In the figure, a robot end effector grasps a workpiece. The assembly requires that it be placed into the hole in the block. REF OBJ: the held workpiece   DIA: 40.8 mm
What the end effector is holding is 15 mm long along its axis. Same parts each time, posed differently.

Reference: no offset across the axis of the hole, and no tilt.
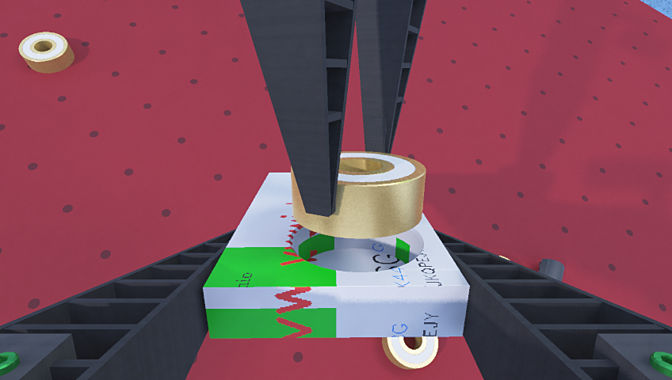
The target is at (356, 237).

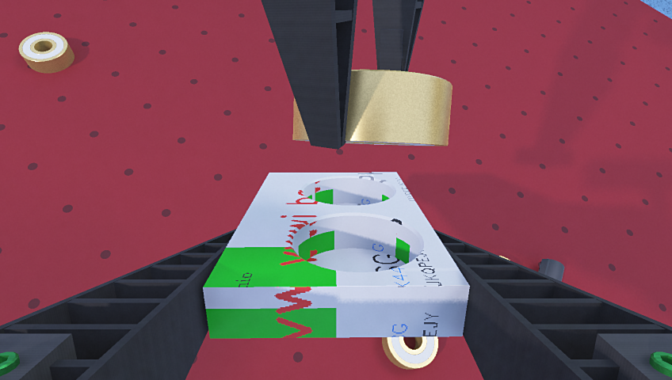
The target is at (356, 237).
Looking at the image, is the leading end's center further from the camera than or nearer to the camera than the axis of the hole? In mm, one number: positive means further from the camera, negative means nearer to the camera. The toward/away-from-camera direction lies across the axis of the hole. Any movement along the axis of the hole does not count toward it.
-10.4
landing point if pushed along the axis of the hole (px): (365, 252)

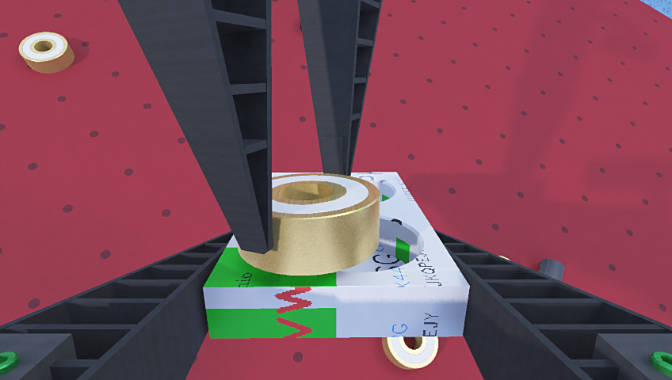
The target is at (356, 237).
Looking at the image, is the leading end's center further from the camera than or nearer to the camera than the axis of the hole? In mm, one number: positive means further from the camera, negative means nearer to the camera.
-11.1
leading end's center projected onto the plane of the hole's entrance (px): (309, 253)

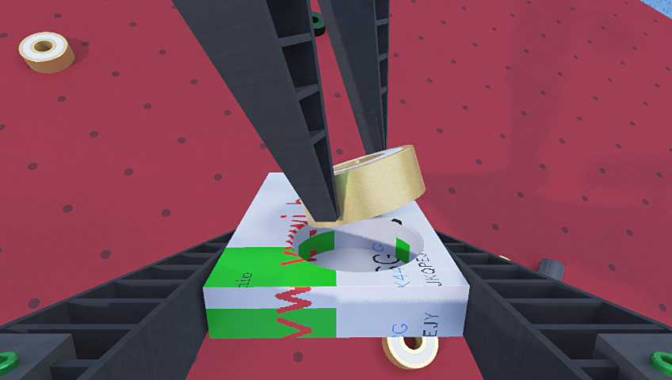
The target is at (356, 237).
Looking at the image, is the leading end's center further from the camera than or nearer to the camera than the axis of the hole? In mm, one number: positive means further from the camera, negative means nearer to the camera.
7.7
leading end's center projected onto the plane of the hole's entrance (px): (365, 227)

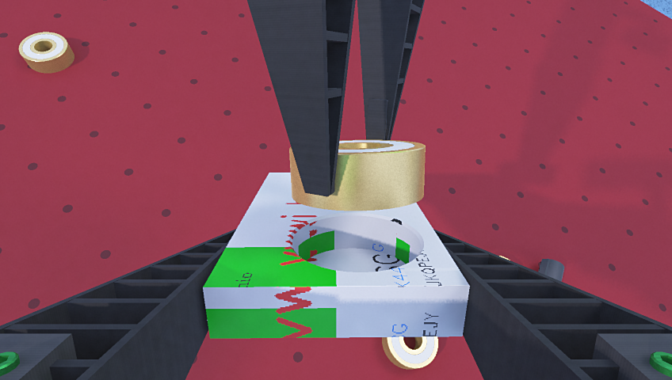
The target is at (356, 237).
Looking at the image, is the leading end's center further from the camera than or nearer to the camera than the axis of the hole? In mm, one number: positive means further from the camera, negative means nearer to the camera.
0.0
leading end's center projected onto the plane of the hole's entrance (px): (356, 237)

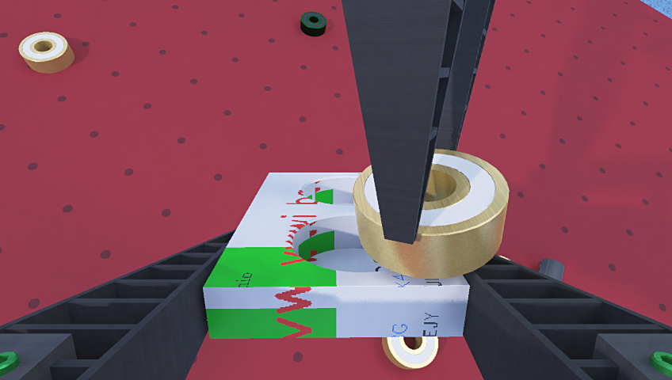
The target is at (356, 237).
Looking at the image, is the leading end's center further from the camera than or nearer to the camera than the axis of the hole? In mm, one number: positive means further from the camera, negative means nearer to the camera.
-5.8
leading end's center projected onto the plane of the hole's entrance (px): (424, 250)

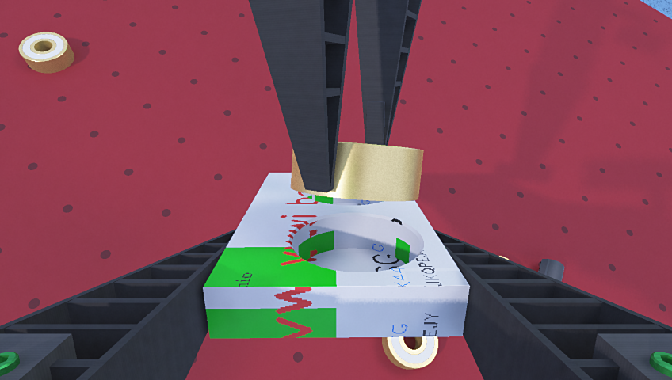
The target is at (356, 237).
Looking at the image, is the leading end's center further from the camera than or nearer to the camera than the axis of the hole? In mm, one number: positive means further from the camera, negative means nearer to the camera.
2.8
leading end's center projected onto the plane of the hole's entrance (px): (353, 233)

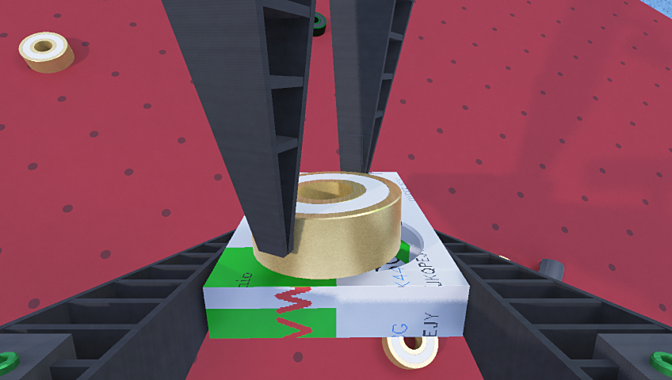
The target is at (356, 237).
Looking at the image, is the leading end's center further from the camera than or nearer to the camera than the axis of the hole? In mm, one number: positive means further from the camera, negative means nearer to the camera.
-15.8
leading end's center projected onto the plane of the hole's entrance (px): (327, 261)
